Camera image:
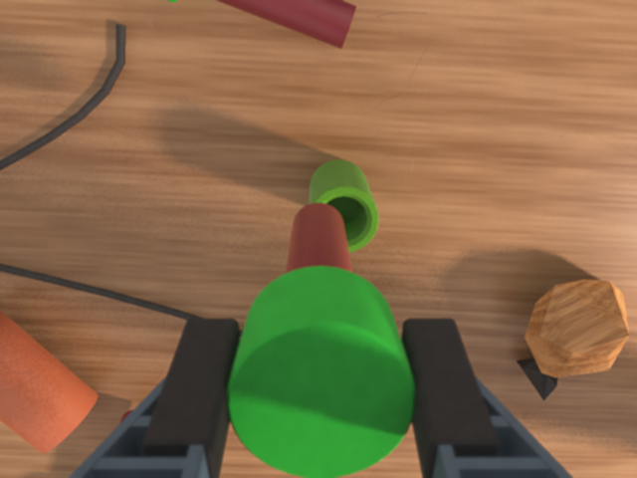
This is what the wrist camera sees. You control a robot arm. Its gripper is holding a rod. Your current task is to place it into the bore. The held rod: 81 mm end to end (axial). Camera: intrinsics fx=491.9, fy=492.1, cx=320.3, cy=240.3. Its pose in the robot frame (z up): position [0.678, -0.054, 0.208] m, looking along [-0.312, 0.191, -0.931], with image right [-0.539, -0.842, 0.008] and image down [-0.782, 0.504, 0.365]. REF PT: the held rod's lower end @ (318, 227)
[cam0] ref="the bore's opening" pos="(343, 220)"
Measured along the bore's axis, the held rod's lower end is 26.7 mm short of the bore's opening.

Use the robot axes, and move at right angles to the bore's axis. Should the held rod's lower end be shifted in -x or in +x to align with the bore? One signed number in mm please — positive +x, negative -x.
-11
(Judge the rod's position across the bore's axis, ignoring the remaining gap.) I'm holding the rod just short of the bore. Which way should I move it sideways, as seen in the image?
Right.
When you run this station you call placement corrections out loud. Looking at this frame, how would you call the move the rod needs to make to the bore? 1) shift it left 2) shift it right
2
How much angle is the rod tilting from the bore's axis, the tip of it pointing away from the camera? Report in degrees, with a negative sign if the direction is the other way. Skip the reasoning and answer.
2
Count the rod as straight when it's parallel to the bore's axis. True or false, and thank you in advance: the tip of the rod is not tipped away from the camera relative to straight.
False
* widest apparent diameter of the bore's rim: 48 px
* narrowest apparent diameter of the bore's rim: 45 px
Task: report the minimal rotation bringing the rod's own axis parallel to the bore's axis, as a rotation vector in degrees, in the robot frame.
[-1, -1, 0]
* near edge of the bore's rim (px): (341, 197)
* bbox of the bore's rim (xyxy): [319, 197, 367, 243]
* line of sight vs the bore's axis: 19°
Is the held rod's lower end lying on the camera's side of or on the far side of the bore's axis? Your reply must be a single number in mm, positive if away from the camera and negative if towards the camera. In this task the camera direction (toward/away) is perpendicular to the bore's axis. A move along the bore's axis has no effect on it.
-8
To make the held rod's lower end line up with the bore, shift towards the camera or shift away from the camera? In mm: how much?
away, 8 mm
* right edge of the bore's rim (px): (367, 218)
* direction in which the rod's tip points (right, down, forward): [-0.01, -0.34, 0.94]
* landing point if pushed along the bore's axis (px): (318, 201)
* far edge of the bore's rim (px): (345, 243)
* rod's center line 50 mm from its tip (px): (319, 305)
